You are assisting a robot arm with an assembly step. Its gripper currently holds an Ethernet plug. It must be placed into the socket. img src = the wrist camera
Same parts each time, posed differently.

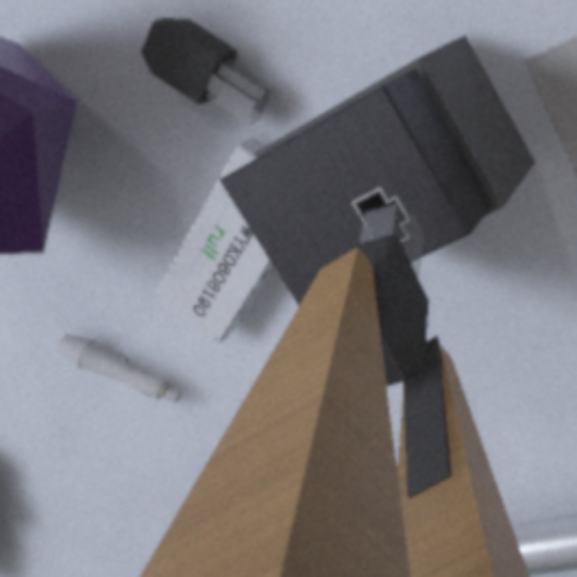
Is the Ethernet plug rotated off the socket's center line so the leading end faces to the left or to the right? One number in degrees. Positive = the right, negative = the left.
-13.4
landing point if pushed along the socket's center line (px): (420, 203)

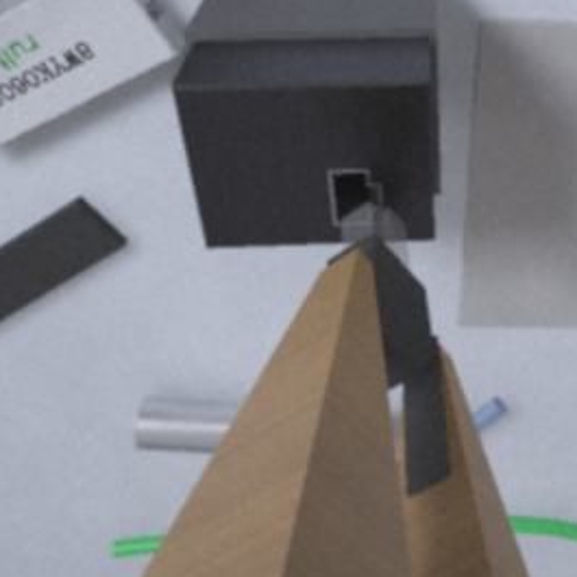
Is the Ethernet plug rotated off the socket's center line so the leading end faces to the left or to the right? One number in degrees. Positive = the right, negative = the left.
-4.3
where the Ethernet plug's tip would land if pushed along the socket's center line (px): (375, 210)

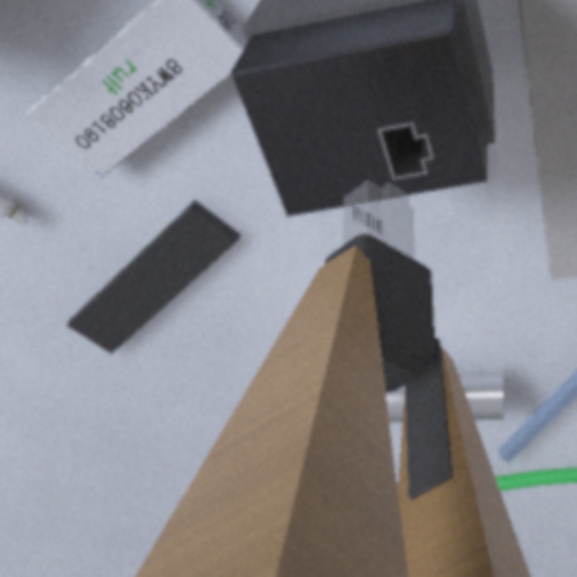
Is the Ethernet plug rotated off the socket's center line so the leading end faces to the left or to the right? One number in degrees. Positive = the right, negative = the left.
-7.4
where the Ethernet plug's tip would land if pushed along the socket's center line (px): (390, 137)

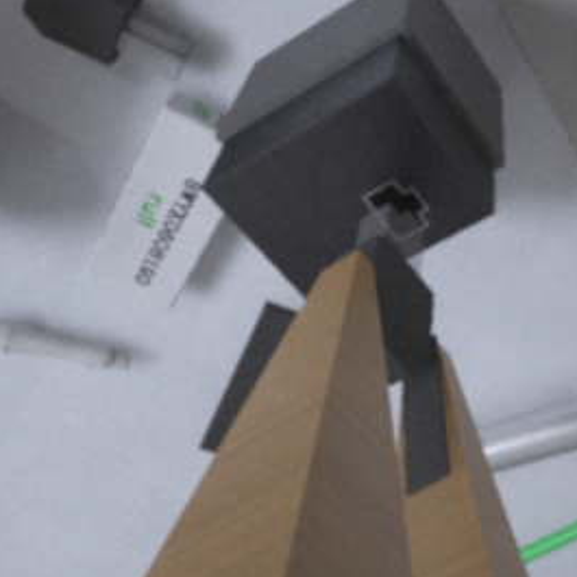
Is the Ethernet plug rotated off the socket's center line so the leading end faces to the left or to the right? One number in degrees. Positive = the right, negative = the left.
0.0
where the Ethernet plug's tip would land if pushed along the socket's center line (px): (396, 211)

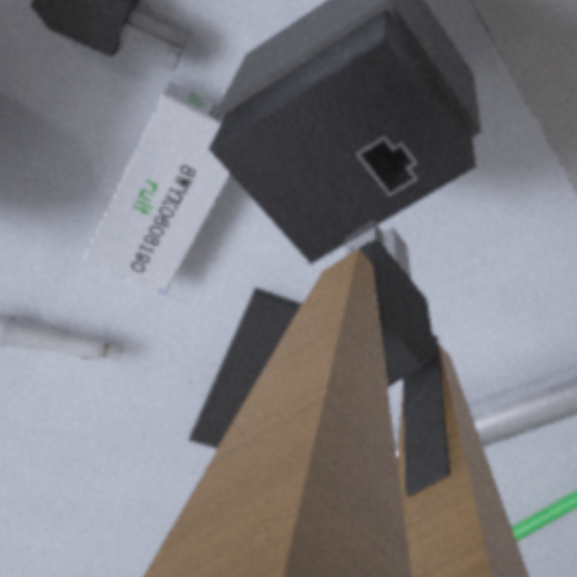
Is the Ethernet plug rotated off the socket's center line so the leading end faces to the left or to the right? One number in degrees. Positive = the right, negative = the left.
-3.8
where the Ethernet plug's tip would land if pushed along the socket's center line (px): (383, 181)
